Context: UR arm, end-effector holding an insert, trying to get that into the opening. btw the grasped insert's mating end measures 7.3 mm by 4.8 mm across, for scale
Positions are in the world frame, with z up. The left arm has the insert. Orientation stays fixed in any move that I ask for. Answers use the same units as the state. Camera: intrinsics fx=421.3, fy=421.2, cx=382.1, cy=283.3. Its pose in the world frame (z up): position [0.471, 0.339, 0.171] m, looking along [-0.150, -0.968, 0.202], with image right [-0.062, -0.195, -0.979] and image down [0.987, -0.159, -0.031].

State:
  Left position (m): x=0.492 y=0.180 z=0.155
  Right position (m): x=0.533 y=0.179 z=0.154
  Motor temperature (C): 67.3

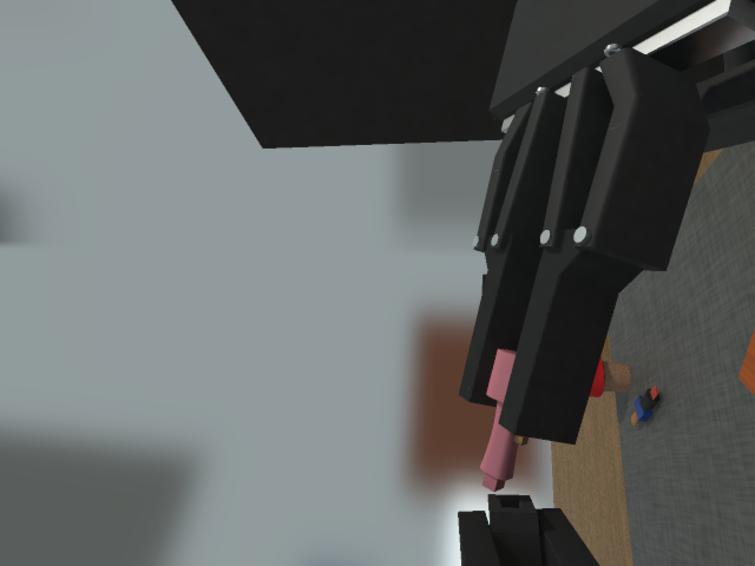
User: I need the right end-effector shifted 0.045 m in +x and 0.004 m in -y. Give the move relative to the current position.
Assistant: x=0.045 y=-0.004 z=0.000
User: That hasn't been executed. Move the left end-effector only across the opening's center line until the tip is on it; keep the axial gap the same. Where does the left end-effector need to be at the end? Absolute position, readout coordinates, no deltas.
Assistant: x=0.491 y=0.186 z=0.150
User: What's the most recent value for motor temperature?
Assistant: 67.3 C
